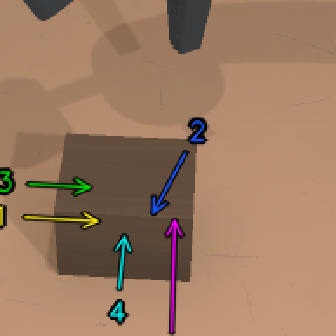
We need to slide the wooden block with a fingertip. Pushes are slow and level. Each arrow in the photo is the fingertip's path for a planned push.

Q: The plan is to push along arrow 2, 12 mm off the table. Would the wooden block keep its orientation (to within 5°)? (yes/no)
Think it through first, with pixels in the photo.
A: The push goes from (185, 152) to (153, 212).
In the photo, it goes mostly down.
The center of mass is at (127, 207). Projected to the push's height, it's at (127, 224).
The push's line passes right of the center of mass.
Pushing down, right of the center of mass, turns it clockwise.
Answer: no
